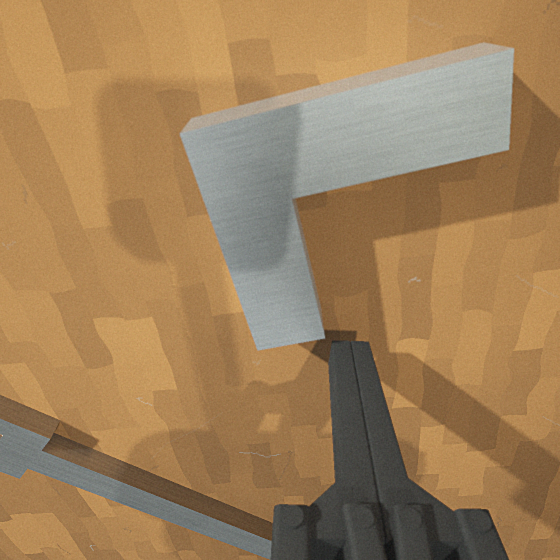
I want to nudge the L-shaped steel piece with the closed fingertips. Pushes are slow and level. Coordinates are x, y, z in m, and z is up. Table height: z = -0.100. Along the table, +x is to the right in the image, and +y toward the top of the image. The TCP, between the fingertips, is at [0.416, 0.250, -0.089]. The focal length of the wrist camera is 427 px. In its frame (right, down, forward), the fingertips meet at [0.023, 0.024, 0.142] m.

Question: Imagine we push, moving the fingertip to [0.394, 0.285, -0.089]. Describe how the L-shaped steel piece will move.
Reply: It slides, and turns clockwise by about 20° (seen from above).

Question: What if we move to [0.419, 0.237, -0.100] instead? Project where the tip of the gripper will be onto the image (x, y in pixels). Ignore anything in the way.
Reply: [349, 360]

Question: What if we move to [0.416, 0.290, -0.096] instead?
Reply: [356, 236]
